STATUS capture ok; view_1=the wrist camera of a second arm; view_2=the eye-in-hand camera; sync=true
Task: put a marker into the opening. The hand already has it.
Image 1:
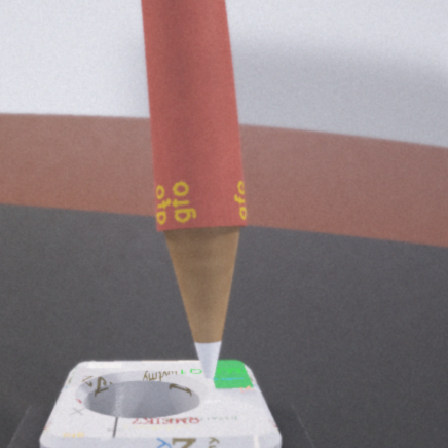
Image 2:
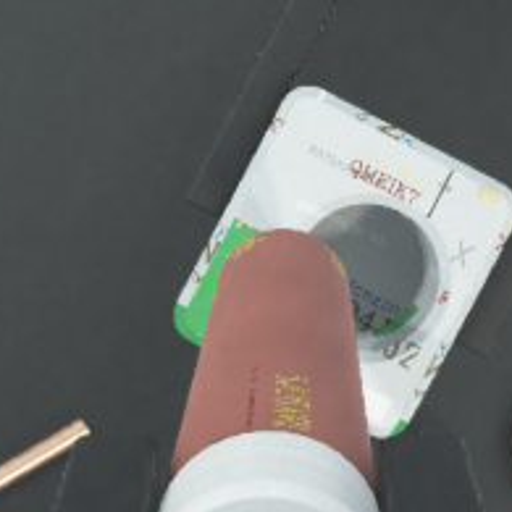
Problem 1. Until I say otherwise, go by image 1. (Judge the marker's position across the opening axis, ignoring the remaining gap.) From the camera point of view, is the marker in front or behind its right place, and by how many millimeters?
Behind, 2.1 mm

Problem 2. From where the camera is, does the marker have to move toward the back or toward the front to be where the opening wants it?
front

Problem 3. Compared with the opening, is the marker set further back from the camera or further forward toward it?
Further back

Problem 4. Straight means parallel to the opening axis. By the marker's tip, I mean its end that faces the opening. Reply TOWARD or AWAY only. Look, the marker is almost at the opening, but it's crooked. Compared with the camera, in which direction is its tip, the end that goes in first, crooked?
TOWARD

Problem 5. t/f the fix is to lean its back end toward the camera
true

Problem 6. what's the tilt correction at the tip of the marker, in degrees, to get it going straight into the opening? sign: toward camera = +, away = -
-7°

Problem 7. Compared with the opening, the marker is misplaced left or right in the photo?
Right

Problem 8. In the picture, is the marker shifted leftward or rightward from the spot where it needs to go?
It's shifted rightward.

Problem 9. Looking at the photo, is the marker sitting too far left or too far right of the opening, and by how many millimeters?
Too far right, 13.7 mm

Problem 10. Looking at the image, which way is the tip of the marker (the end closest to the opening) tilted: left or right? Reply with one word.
right

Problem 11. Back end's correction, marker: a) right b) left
a
